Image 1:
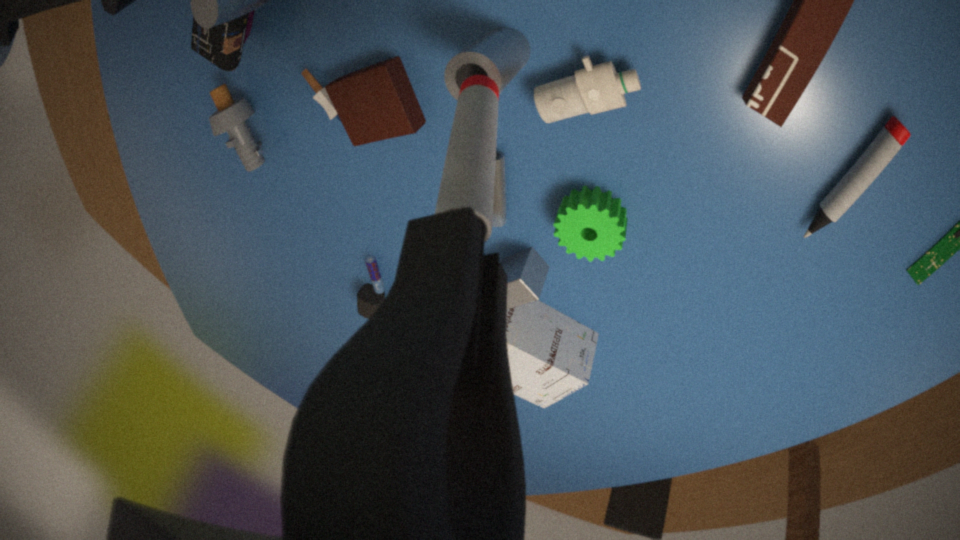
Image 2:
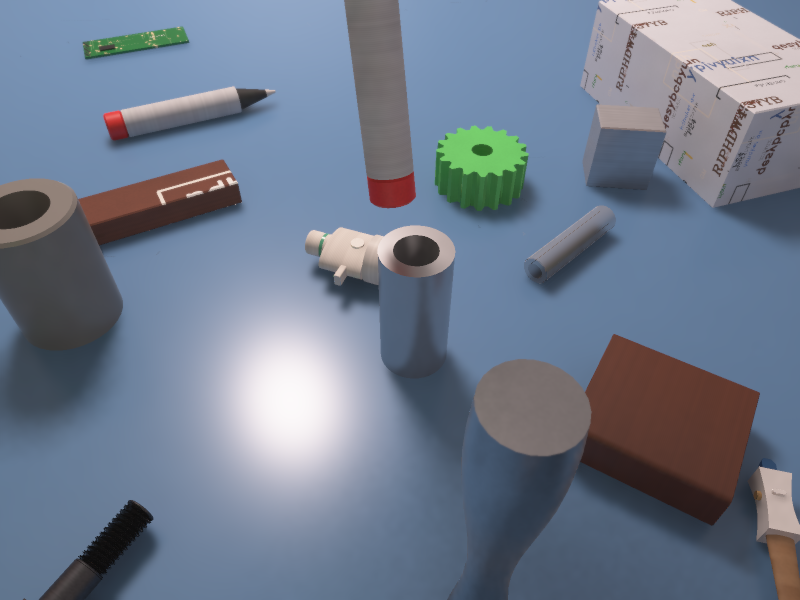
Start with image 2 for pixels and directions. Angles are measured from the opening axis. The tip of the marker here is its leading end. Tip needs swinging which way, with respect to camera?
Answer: Away from the camera.

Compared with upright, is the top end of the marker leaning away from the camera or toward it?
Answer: away

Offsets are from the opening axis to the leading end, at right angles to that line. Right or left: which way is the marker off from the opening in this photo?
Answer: It's off to the left.

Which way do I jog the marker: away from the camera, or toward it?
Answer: toward

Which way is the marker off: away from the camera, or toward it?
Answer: away

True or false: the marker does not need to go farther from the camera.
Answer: True

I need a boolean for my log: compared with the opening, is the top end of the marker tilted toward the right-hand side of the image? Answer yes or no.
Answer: no

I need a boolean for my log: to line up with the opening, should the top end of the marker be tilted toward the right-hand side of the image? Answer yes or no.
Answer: yes
